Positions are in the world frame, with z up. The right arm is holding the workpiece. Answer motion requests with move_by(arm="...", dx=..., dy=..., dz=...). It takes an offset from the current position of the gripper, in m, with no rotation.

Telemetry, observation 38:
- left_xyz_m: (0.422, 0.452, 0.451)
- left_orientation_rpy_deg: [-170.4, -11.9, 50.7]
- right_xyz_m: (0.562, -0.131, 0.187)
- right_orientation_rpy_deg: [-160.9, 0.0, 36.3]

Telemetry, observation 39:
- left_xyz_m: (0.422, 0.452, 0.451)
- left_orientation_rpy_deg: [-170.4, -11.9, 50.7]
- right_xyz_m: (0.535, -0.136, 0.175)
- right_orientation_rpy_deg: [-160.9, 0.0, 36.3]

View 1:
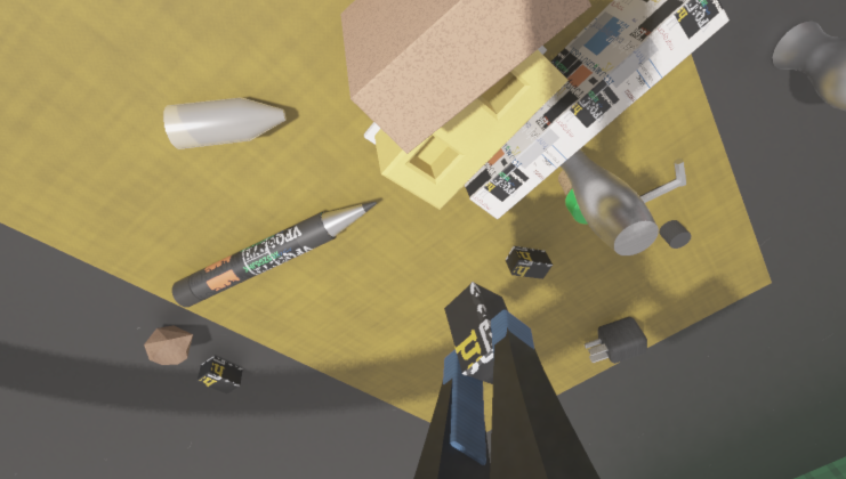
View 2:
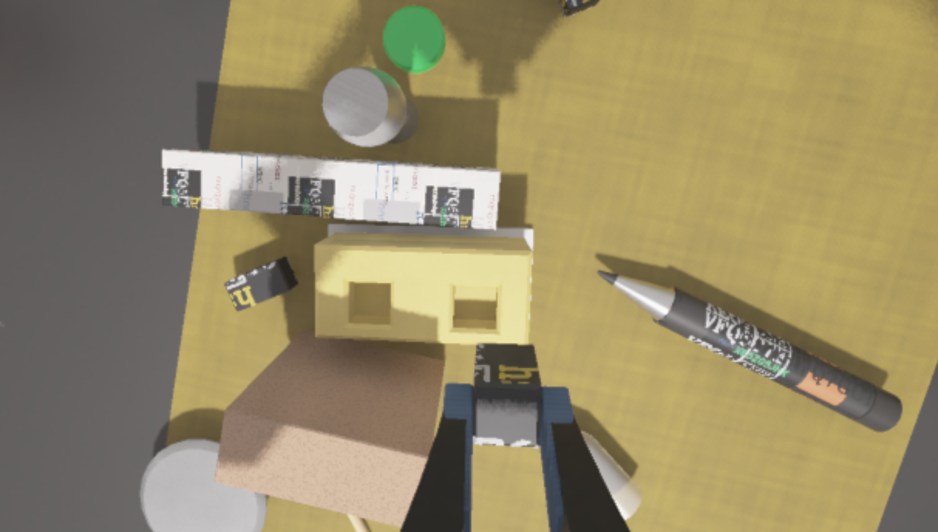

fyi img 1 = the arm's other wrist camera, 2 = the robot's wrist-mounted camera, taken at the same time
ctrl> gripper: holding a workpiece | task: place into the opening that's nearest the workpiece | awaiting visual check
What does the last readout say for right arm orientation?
[-160.9, 0.0, 36.3]
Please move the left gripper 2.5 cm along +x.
move_by(arm="left", dx=0.025, dy=0.000, dz=0.000)
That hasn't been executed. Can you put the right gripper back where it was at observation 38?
move_by(arm="right", dx=0.027, dy=0.005, dz=0.012)
